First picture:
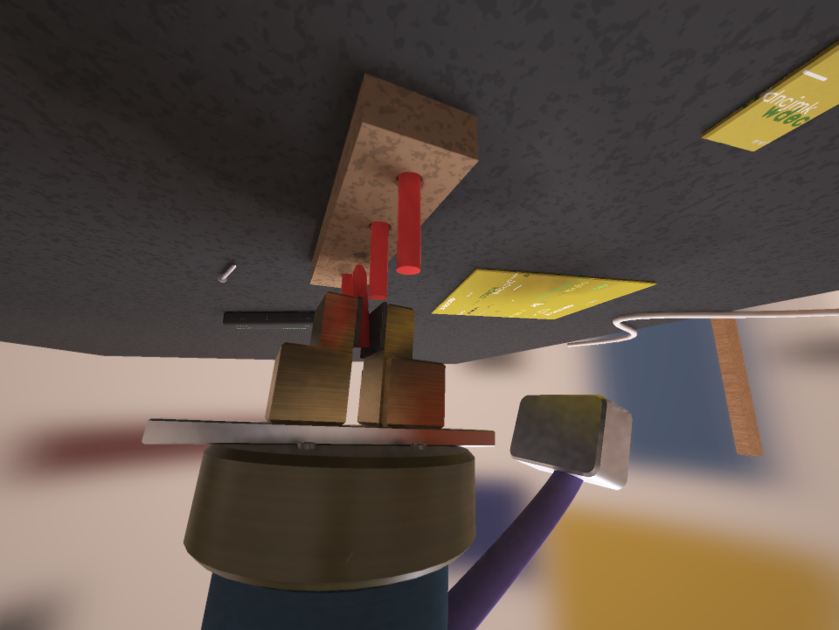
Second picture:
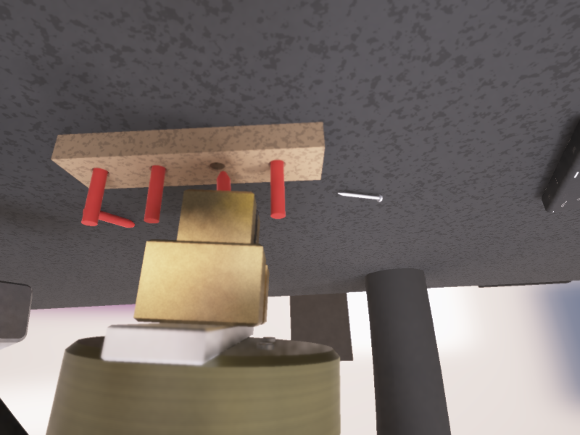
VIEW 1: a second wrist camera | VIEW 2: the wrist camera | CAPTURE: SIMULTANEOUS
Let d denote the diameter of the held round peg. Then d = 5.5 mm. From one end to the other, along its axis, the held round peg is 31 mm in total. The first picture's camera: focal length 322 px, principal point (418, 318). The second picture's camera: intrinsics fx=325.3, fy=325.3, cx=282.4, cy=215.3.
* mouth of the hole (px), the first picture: (361, 256)
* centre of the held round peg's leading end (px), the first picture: (359, 265)
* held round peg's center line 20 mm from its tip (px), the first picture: (361, 317)
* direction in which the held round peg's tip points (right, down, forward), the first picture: [-0.06, -1.00, 0.07]
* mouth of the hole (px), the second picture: (217, 167)
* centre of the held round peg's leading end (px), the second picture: (223, 173)
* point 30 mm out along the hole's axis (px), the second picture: (213, 236)
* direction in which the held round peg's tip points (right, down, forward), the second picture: [-0.13, -0.87, 0.48]
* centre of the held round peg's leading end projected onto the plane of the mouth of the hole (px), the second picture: (223, 166)
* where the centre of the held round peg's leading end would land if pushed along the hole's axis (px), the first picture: (359, 258)
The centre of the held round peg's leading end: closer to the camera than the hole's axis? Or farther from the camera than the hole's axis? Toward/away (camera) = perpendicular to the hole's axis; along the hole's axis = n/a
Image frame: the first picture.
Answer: farther
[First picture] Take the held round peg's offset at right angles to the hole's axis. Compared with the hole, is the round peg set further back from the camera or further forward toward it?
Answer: Further back
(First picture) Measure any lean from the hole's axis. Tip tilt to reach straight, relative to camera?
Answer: 7° away from the camera.
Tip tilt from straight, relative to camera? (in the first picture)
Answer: 7° toward the camera.
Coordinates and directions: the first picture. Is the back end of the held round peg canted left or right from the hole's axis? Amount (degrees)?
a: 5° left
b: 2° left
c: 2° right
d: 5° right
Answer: d
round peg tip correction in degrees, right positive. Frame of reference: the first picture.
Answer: 5
